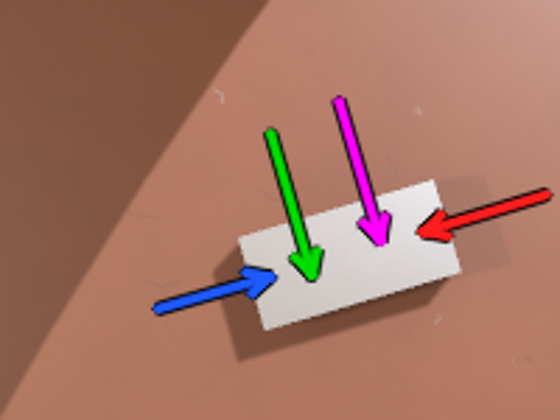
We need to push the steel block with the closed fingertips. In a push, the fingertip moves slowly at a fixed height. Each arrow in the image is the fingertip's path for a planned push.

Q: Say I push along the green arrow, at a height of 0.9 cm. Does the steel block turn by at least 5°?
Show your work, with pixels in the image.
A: The push goes from (270, 133) to (312, 275).
In the image, it goes mostly down.
The center of mass is at (349, 254).
The push's line passes left of the center of mass.
Pushing down, left of the center of mass, turns it counterclockwise.
Answer: Yes
